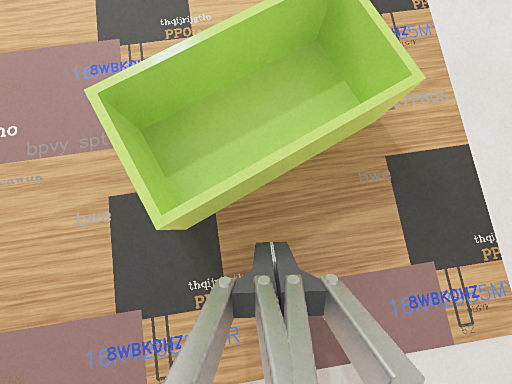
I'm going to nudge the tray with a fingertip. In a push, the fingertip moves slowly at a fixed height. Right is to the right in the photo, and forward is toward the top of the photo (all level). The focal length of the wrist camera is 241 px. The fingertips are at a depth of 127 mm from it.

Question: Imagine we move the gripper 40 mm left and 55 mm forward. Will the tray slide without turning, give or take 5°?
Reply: No

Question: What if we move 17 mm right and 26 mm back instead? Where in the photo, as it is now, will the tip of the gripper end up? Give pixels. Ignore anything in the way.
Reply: (304, 304)
